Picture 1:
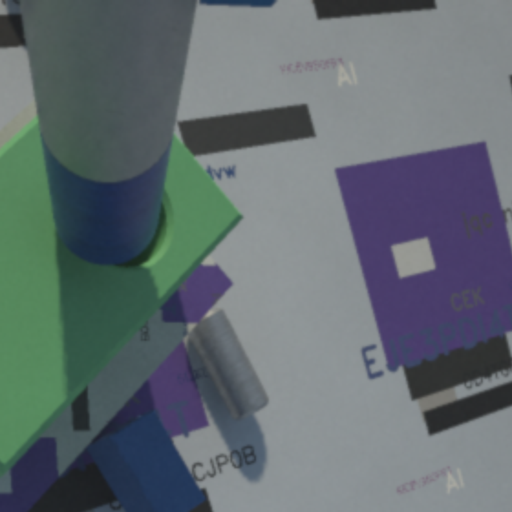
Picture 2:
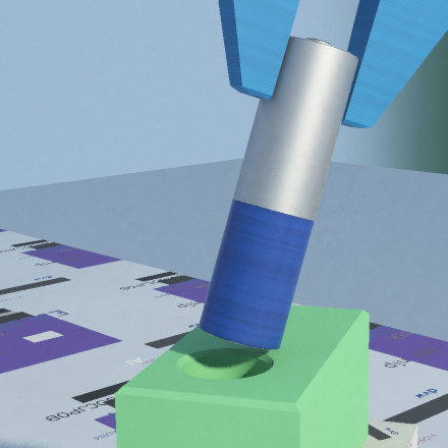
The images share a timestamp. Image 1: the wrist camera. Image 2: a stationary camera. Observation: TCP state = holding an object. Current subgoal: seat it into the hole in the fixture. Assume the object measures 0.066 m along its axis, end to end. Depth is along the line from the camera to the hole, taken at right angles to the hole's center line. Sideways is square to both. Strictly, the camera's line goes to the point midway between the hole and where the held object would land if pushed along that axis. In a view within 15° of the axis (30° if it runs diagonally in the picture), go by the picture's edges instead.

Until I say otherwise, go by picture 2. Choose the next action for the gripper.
Swing the object's top 16° left and 9° closer to the camera, pivoting on its tip. Shift the object 3.0 mm left and 4.2 mm closer to the camera. Then push it straight in.
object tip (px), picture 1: (106, 213)
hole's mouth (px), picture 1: (121, 213)
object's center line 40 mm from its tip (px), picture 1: (107, 54)
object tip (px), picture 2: (238, 338)
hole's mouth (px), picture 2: (225, 363)
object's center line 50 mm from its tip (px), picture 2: (299, 115)
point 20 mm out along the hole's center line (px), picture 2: (223, 272)
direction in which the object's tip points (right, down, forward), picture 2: [-0.26, 0.96, 0.03]
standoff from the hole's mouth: 4.2 mm
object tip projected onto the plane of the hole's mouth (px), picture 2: (238, 356)
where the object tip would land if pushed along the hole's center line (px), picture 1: (98, 224)
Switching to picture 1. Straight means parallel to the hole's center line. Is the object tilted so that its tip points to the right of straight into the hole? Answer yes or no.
yes
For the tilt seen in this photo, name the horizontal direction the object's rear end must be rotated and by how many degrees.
Right, 14°
